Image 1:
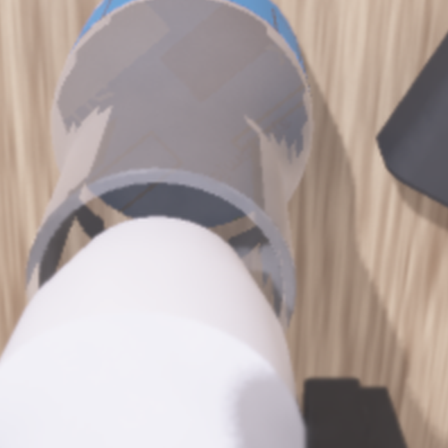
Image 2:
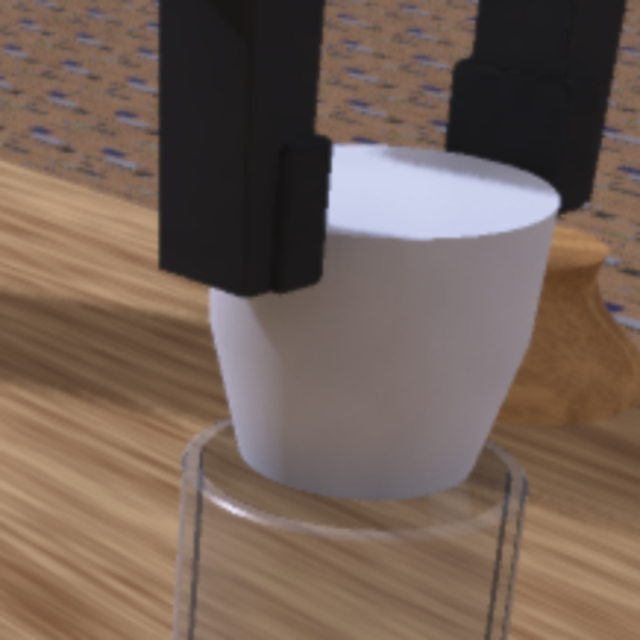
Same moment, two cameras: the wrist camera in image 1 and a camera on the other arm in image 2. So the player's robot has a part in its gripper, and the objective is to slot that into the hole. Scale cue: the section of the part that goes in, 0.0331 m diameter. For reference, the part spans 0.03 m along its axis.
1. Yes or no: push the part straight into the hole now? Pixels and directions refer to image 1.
Yes. It's lined up and straight, so slide it straight in.
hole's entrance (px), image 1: (160, 292)
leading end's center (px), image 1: (160, 298)
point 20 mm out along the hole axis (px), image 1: (148, 384)
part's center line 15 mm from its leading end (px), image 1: (151, 366)
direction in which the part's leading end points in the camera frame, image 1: [0.00, -0.39, 0.92]
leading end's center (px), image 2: (354, 452)
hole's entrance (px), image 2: (353, 465)
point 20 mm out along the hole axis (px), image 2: (370, 291)
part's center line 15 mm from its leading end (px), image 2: (367, 322)
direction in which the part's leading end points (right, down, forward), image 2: [0.01, 0.90, 0.43]
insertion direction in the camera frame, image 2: [0.01, 0.90, 0.43]
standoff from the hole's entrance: 1.5 mm
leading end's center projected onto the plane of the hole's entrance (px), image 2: (353, 465)
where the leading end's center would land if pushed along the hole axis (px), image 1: (160, 292)
